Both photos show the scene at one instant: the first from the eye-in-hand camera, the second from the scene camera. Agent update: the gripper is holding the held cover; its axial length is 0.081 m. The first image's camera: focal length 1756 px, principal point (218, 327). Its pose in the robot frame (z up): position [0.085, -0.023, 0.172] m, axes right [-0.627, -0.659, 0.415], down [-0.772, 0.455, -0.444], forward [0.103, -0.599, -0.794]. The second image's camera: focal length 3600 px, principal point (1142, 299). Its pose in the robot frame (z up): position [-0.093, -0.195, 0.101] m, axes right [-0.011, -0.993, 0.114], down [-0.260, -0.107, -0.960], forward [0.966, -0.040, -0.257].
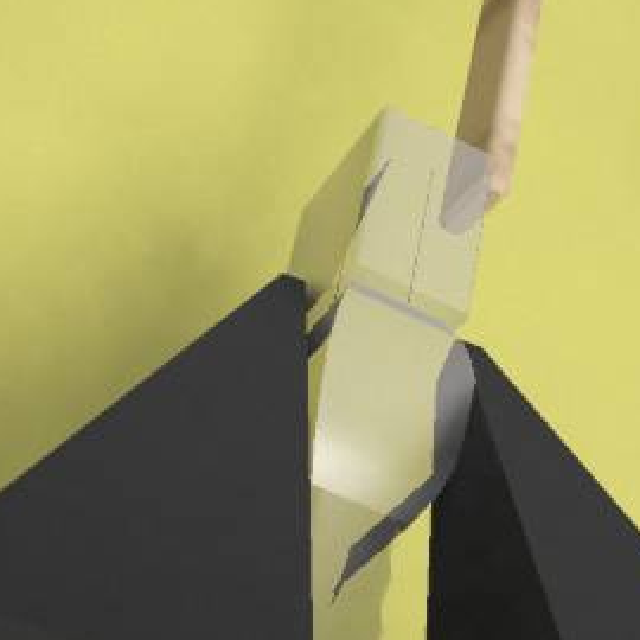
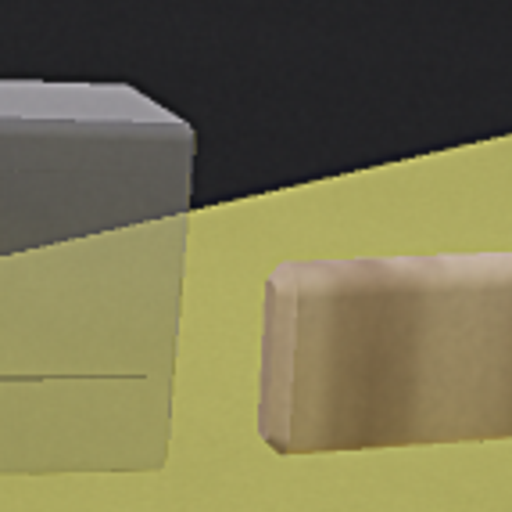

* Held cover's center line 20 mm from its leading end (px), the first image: (363, 338)
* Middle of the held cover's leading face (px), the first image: (394, 185)
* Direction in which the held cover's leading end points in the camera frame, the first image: [0.21, -0.77, 0.60]
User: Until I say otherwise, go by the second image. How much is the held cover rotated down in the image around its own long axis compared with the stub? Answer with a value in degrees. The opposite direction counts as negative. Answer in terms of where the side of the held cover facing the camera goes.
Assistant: -2
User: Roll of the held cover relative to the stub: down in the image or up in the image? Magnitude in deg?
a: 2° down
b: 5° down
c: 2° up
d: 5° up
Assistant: c
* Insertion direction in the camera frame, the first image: [0.22, -0.80, 0.56]
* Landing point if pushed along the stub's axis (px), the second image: (207, 273)
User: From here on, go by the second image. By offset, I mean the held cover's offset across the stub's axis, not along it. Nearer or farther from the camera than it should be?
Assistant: farther
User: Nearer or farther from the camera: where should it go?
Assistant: nearer
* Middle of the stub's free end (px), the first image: (472, 212)
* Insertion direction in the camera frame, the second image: [0.84, -0.05, 0.55]
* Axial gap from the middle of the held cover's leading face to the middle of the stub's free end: 3.4 mm
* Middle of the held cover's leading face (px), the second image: (147, 275)
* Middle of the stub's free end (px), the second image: (266, 360)
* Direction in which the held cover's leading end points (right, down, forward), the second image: [0.83, 0.00, 0.56]
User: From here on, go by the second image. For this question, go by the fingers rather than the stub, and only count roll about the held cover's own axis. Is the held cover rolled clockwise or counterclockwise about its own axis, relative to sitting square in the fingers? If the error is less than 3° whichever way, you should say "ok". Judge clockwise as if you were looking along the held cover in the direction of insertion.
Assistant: Clockwise
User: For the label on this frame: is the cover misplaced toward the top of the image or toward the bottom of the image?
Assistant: Top
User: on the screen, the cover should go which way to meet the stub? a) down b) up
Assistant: a
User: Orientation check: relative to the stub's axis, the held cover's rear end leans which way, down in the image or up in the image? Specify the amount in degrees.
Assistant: 3° up
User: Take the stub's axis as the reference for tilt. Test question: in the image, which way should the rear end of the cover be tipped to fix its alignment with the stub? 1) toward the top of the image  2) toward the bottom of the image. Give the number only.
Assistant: 2
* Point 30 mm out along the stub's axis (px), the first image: (427, 451)
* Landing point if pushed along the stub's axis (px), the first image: (399, 160)
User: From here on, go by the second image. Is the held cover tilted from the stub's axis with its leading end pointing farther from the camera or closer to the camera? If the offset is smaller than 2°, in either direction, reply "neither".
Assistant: neither
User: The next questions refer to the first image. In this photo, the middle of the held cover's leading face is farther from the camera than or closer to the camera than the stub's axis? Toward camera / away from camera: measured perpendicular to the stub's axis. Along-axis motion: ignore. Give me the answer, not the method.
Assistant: Closer
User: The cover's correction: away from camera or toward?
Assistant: Away from the camera.
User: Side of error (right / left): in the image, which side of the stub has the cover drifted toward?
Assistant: Left
